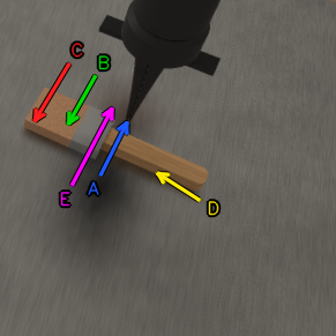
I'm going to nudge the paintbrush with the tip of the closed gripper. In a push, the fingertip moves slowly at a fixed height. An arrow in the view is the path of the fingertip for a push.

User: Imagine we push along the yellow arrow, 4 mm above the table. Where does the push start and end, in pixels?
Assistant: From (199, 199) to (157, 173)

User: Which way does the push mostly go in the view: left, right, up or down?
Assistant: left

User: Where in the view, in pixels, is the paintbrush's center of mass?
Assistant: (102, 136)

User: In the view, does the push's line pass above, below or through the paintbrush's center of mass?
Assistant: Through it

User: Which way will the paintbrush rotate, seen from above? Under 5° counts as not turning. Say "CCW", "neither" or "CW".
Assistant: neither
